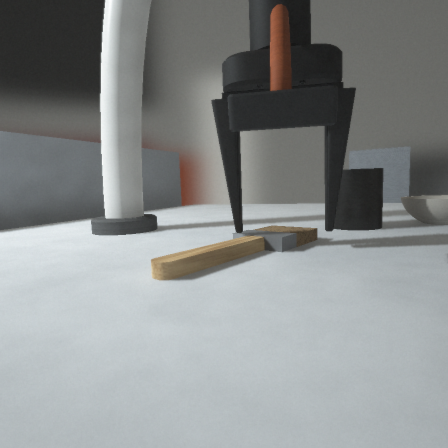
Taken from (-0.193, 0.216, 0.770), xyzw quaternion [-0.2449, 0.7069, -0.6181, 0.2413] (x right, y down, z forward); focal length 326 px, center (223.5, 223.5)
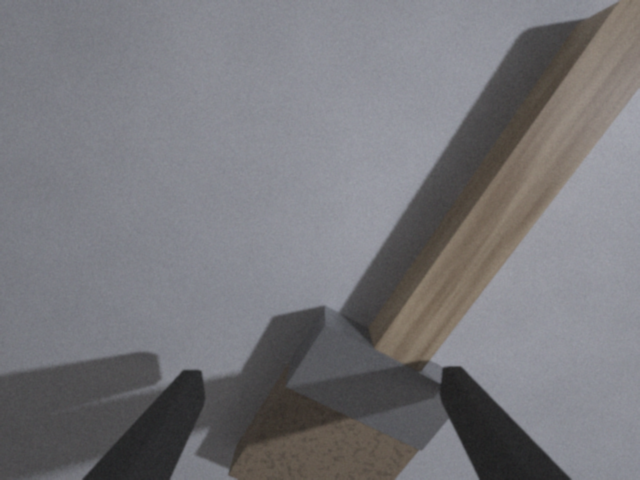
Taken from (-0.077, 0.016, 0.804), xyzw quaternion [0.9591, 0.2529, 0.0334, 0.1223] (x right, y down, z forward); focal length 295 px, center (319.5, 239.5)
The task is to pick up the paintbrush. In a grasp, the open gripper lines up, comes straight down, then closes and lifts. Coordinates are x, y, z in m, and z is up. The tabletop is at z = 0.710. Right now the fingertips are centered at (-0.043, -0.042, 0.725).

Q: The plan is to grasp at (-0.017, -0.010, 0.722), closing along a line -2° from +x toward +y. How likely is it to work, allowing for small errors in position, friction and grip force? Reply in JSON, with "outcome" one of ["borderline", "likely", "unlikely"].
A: {"outcome": "borderline"}
